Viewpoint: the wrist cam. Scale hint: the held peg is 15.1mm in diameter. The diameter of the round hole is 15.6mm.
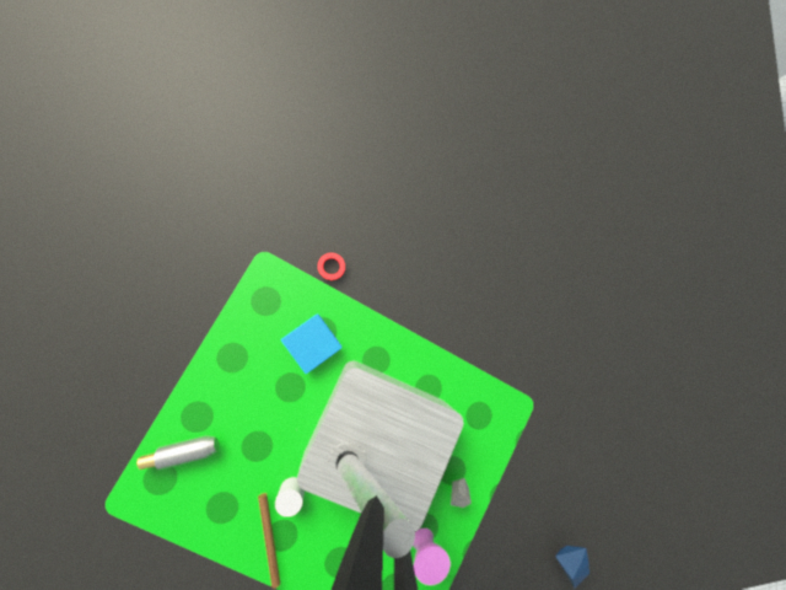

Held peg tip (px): x=349, y=466
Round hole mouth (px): x=347, y=462
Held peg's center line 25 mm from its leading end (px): x=358, y=480
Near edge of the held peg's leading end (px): x=348, y=454
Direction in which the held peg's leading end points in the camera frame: [-0.35, 0.13, 0.93]
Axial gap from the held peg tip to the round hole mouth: 0.0073 m
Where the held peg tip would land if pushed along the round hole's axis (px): x=348, y=462
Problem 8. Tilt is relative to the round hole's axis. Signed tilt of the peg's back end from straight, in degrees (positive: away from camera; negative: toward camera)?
-4.0°
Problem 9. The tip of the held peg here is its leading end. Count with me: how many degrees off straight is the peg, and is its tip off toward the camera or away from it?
4.0 degrees, away from the camera.
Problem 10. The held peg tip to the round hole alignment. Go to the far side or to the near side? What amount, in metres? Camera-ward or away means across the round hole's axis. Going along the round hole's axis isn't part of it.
0.0005 m to the far side
